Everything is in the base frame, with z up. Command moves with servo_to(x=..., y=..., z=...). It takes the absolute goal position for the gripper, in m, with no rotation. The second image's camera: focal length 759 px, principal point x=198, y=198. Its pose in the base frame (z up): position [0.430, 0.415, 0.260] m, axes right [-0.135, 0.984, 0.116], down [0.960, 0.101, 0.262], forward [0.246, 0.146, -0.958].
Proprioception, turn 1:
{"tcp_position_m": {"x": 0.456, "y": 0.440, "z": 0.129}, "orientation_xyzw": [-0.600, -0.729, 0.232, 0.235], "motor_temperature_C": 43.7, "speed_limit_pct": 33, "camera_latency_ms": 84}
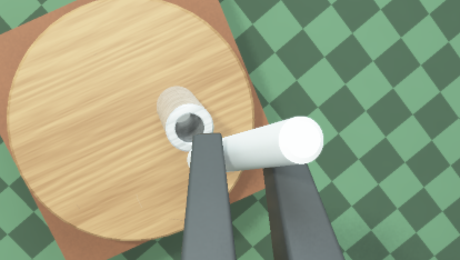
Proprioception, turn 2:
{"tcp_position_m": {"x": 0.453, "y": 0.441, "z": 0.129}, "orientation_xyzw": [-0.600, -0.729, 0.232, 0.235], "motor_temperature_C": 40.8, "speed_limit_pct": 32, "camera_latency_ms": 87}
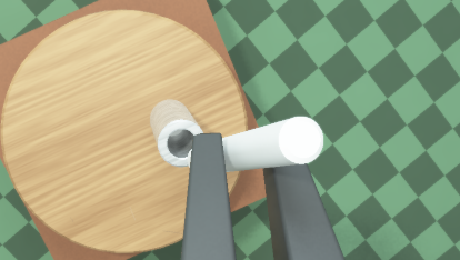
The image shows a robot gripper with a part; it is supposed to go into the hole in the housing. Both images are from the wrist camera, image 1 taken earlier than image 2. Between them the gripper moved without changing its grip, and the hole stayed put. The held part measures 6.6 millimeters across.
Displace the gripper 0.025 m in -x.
servo_to(x=0.428, y=0.441, z=0.129)

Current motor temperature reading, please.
40.8 C

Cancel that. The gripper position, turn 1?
{"x": 0.456, "y": 0.440, "z": 0.129}

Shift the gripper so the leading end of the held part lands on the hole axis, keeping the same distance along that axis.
servo_to(x=0.453, y=0.439, z=0.129)
